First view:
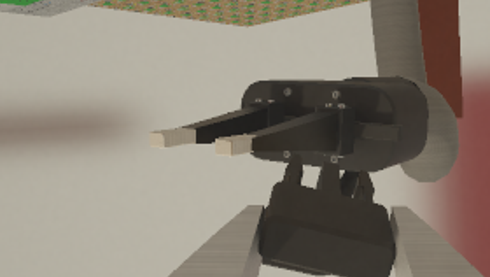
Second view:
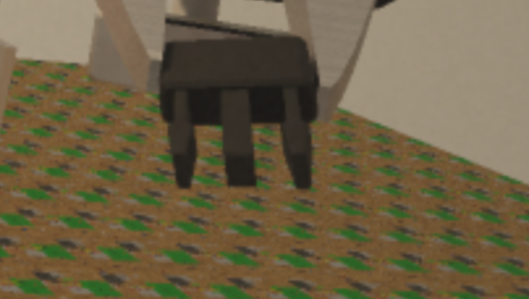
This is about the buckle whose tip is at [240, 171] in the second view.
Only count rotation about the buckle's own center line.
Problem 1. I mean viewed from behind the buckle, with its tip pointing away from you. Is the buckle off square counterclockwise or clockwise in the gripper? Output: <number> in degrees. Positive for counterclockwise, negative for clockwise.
-14
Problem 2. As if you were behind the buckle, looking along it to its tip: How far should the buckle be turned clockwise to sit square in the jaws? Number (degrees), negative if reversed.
-14
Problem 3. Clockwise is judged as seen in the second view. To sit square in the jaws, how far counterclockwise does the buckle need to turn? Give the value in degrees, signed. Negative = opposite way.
-14
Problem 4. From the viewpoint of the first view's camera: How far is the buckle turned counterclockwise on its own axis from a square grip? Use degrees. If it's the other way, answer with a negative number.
-14
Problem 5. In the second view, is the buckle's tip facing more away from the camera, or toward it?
Toward
